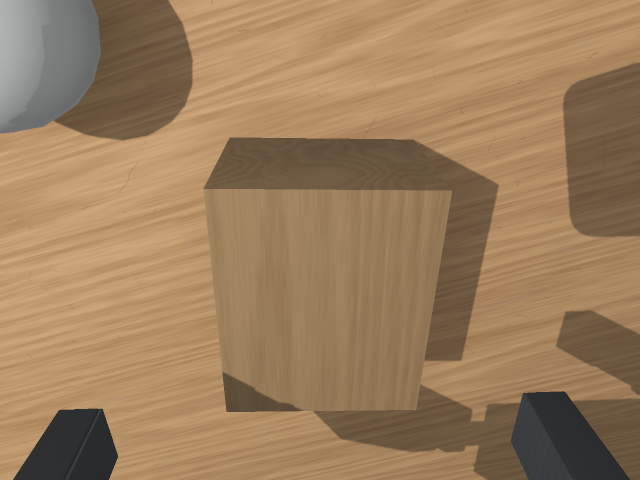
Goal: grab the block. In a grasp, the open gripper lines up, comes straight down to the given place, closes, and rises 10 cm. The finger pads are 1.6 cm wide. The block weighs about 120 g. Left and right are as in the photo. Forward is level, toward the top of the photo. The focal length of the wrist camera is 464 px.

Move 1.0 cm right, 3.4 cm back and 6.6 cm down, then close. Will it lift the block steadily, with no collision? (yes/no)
no

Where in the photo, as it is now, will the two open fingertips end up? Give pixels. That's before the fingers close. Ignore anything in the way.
(215, 350) and (456, 342)

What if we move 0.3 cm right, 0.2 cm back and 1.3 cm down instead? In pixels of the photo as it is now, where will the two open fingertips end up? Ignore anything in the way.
(142, 396) and (505, 382)

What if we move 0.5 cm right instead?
(133, 432) and (537, 417)
